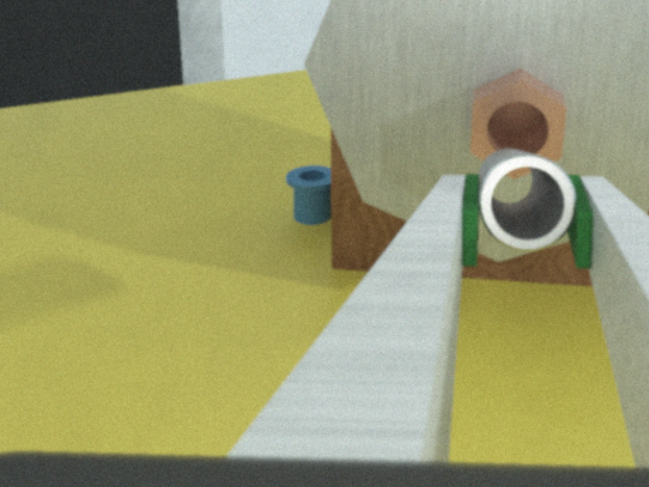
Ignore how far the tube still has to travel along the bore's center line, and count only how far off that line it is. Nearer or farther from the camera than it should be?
farther
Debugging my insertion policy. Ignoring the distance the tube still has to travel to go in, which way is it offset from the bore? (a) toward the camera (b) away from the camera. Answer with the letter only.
b
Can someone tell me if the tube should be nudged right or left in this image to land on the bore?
It should be nudged right.
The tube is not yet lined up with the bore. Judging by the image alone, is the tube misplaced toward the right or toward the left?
Toward the left
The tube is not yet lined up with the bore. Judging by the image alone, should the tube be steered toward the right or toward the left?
Toward the right
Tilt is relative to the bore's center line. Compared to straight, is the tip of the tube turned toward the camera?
No
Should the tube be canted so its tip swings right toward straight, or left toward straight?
Right
